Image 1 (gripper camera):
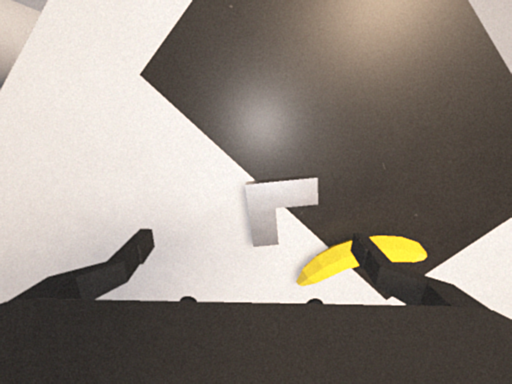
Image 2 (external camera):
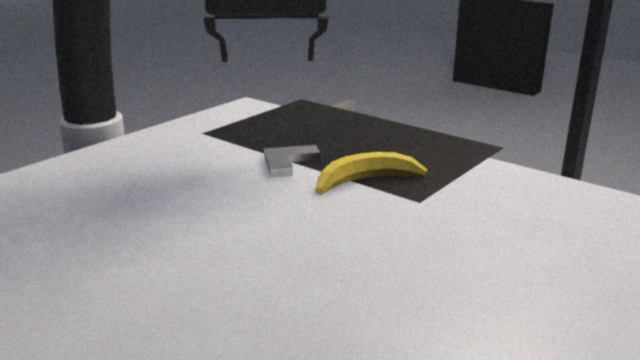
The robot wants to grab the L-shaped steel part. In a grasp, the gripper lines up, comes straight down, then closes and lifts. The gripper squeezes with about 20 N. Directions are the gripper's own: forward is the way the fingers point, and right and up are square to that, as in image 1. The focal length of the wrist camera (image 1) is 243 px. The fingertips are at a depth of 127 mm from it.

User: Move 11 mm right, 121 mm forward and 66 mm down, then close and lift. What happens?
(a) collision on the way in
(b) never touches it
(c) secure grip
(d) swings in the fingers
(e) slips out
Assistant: c
